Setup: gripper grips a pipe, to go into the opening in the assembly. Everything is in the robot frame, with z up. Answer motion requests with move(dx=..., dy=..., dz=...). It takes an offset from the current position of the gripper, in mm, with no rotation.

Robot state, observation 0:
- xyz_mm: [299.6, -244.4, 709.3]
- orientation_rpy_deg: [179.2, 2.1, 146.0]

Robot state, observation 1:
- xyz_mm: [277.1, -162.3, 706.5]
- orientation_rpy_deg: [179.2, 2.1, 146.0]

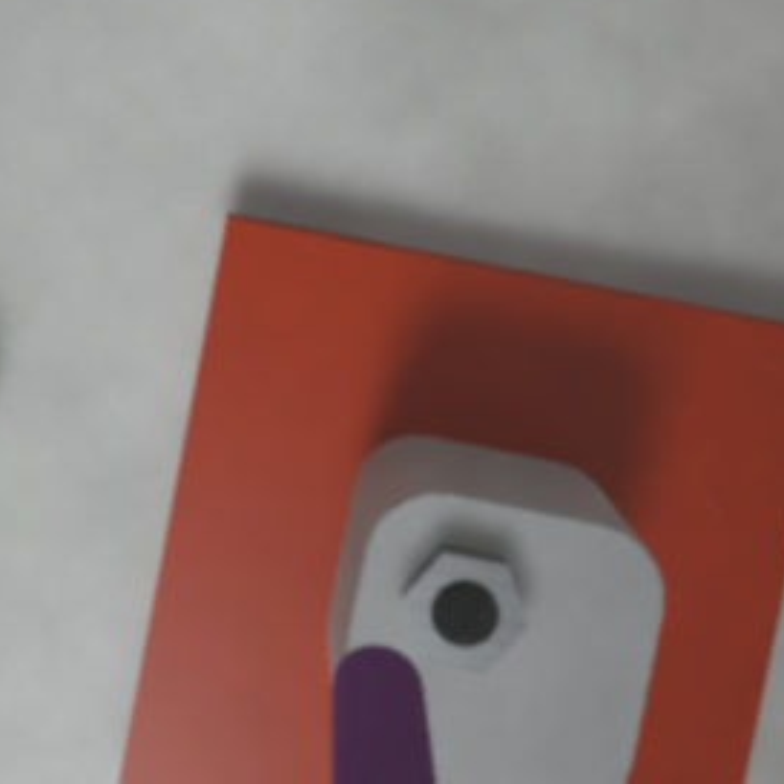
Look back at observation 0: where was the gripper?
[299.6, -244.4, 709.3]

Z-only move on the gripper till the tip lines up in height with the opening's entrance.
move(dx=0.0, dy=0.0, dz=-35.0)
